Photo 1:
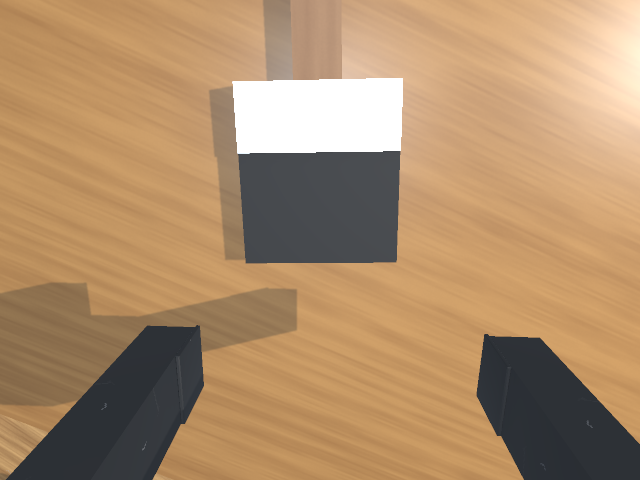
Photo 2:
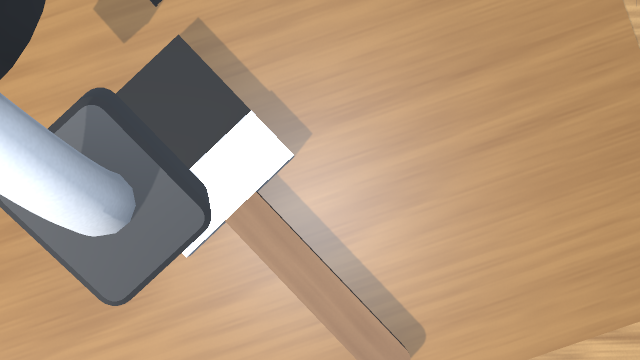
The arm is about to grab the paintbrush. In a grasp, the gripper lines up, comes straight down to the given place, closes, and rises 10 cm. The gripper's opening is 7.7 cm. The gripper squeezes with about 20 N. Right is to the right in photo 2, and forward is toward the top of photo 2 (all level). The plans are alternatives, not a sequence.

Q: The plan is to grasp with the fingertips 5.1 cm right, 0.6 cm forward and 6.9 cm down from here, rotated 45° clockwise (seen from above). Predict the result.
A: A finger hits the paintbrush on the way in.

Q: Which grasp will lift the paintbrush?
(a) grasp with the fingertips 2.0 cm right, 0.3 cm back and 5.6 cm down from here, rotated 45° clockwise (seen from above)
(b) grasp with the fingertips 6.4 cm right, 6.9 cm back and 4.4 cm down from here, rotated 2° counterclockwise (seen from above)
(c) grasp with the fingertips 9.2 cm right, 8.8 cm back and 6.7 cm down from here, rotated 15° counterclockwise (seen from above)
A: (c)

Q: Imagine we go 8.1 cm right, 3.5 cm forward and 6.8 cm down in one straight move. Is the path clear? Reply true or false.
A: false

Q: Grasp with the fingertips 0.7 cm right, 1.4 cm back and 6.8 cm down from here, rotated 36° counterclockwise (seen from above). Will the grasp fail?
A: Yes.

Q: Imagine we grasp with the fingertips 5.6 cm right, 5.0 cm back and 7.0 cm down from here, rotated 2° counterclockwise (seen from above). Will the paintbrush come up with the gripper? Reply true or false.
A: true

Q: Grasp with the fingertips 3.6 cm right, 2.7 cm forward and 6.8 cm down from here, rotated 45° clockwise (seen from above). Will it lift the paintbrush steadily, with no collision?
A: No.
